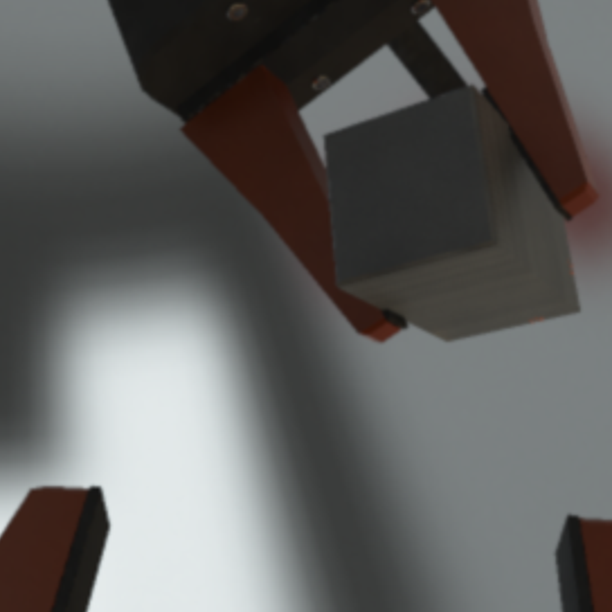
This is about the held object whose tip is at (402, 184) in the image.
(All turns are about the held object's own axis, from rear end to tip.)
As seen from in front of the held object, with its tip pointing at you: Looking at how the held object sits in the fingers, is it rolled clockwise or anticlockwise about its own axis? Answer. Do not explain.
Clockwise
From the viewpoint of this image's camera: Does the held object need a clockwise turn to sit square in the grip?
No
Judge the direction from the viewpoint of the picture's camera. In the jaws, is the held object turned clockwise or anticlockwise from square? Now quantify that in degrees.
Clockwise, 20 degrees
